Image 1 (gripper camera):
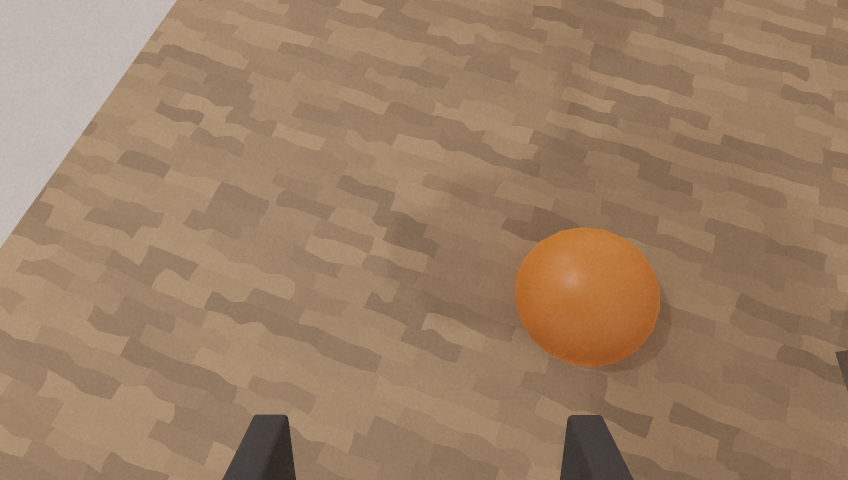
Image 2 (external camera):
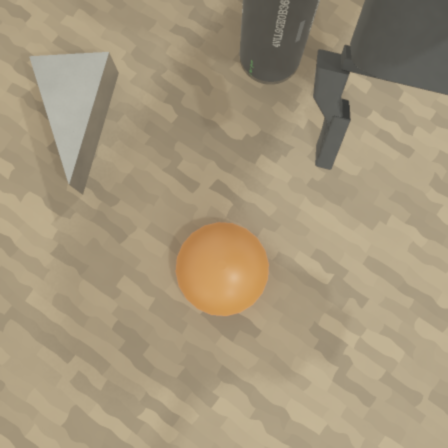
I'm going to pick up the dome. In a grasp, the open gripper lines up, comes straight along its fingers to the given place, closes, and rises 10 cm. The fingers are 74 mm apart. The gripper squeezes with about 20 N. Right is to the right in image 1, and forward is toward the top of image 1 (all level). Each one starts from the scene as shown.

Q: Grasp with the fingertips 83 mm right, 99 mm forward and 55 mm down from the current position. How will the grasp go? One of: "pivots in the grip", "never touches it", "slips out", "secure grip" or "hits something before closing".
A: never touches it

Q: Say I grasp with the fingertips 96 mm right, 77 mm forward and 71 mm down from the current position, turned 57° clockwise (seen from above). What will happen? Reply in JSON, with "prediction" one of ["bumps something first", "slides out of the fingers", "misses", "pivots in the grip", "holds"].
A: {"prediction": "slides out of the fingers"}
